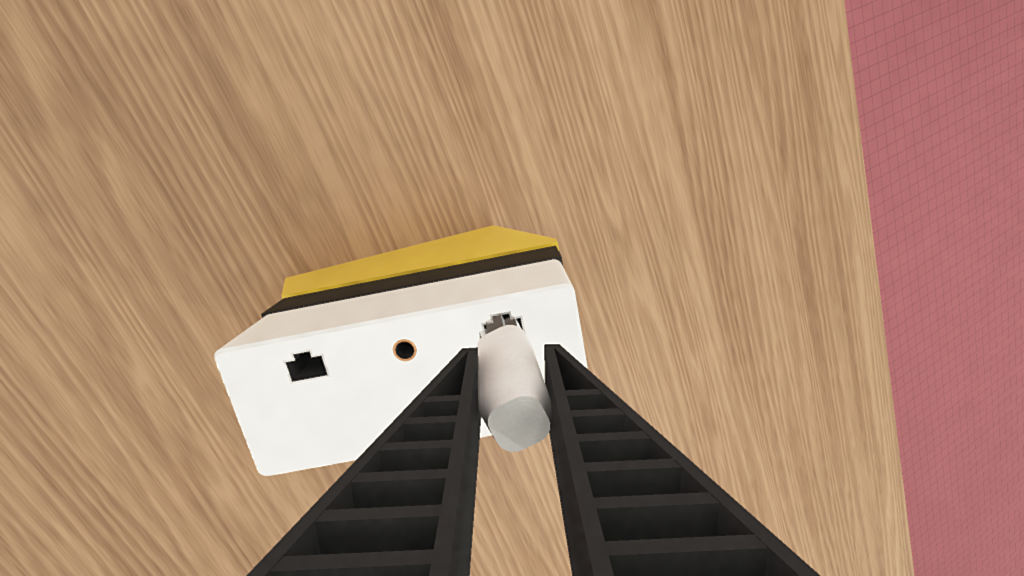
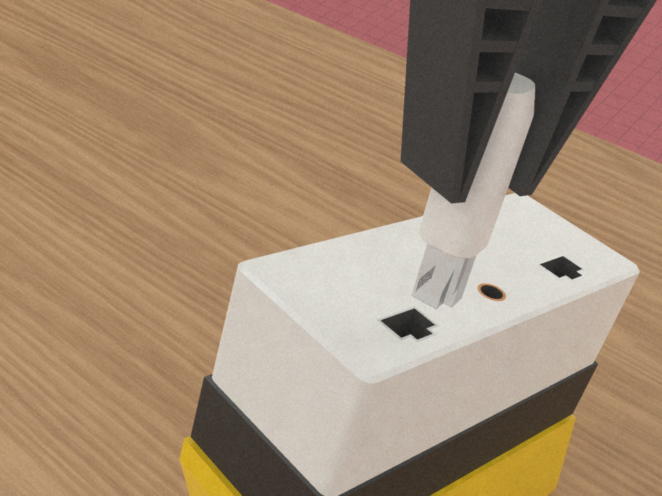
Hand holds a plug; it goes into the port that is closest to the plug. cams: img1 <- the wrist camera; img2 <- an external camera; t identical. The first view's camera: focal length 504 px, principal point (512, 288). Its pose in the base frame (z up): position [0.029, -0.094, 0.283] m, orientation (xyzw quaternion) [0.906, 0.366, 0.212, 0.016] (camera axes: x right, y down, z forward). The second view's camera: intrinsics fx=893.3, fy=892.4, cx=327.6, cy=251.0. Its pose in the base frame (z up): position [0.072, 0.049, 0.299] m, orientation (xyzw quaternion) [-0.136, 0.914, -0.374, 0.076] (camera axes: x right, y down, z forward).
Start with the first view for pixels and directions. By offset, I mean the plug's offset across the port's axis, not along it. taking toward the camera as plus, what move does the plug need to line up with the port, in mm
-4.1 mm
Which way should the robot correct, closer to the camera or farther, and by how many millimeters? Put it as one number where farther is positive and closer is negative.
+4.1 mm
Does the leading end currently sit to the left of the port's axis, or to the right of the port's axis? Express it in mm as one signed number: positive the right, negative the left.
-0.9
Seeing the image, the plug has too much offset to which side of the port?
The left
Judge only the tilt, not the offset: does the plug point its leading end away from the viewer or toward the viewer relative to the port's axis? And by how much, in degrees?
1 deg away
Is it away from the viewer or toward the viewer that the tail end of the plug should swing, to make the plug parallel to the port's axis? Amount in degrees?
1 deg away
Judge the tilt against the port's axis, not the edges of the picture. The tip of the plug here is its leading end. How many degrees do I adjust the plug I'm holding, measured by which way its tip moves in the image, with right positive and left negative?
4°
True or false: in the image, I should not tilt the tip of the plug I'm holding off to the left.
True
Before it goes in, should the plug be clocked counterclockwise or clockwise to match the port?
clockwise
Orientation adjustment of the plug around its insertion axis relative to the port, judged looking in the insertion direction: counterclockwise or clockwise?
clockwise
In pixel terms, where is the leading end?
(501, 332)
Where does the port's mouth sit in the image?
(504, 331)
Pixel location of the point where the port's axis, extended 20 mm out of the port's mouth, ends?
(504, 356)
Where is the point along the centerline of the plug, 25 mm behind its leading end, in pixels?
(508, 366)
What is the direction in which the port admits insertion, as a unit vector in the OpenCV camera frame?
[-0.02, -0.27, 0.96]
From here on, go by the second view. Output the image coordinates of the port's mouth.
(407, 322)
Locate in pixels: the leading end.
(435, 292)
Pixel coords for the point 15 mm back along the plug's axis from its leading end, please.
(453, 238)
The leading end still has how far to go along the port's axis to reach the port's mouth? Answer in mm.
11.7 mm
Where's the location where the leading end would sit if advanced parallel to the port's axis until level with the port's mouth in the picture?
(420, 332)
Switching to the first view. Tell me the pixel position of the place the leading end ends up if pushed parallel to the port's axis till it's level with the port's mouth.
(501, 319)
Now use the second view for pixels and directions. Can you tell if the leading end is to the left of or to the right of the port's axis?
right
